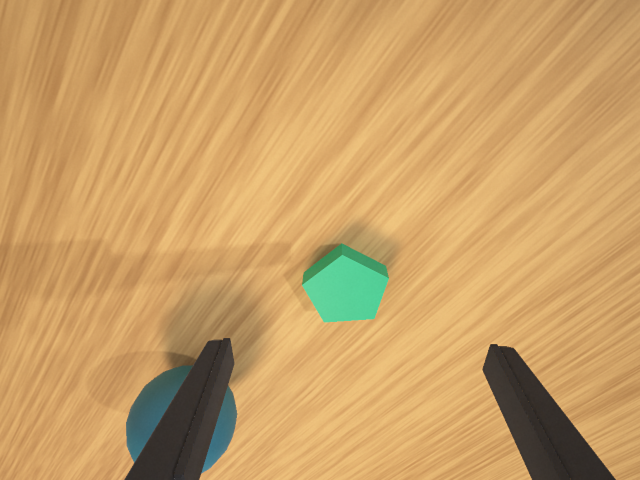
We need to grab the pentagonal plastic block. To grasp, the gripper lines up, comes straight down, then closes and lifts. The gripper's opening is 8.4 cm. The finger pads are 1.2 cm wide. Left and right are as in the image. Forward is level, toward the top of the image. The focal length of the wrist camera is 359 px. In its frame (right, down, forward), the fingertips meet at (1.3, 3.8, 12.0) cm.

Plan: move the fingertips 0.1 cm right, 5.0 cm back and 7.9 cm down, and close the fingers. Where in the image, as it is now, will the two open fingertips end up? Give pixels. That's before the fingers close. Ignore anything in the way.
(275, 311) and (417, 314)

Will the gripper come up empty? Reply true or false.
false

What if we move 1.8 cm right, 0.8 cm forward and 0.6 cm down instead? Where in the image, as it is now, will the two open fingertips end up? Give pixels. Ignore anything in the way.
(288, 322) and (539, 327)

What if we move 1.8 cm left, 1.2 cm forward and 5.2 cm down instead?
(218, 242) and (407, 245)

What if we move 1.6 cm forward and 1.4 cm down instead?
(236, 286) and (481, 291)

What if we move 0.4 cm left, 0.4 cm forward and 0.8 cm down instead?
(225, 324) and (466, 329)

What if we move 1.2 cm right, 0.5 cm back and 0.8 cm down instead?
(273, 345) and (508, 351)

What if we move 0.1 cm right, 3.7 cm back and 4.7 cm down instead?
(265, 332) and (435, 336)

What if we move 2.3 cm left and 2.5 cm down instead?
(191, 301) and (403, 306)

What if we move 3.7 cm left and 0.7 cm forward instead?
(118, 333) and (374, 339)
